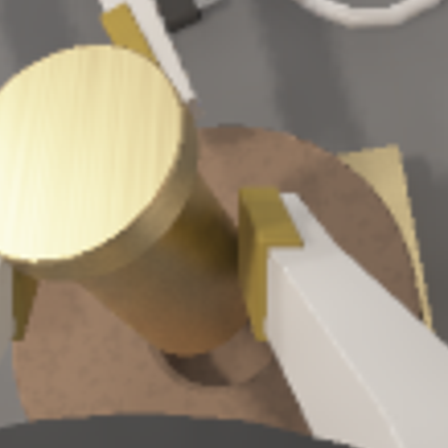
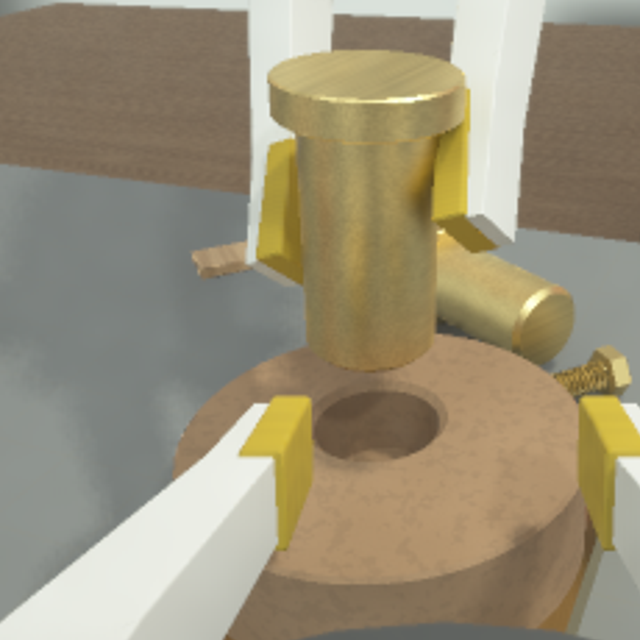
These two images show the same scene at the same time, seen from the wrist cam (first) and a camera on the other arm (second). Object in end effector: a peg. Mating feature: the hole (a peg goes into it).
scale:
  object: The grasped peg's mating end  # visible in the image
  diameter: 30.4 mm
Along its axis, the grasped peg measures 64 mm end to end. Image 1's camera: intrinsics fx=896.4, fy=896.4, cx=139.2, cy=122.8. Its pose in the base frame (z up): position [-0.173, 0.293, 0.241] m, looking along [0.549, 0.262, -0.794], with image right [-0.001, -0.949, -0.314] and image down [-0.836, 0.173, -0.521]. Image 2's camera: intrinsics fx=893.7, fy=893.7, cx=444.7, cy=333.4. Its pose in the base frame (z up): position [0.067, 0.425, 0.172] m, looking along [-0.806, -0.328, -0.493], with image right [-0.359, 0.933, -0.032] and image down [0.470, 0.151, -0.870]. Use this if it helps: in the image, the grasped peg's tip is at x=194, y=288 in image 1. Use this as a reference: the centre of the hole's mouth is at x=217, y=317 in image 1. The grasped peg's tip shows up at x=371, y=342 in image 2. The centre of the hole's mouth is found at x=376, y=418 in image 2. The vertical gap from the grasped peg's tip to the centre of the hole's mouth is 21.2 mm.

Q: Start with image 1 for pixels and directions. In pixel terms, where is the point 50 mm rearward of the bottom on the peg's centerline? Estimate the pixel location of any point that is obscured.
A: x=99, y=184
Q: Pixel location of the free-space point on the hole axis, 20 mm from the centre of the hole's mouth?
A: x=194, y=285
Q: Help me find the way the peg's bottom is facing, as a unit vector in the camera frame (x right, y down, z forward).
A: [0.38, 0.50, 0.78]
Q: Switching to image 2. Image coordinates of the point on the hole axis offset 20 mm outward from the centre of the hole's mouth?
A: x=370, y=349
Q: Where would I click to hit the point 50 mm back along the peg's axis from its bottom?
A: x=368, y=138
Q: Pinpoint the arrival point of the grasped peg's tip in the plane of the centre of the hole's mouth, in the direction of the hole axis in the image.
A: x=377, y=415
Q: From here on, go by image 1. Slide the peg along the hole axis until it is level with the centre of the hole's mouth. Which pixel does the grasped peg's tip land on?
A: x=218, y=322
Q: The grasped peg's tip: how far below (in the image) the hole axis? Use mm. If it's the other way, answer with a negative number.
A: 1
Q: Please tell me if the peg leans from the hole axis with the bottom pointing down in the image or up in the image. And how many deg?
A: 0°
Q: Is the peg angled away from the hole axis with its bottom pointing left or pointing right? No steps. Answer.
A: Right
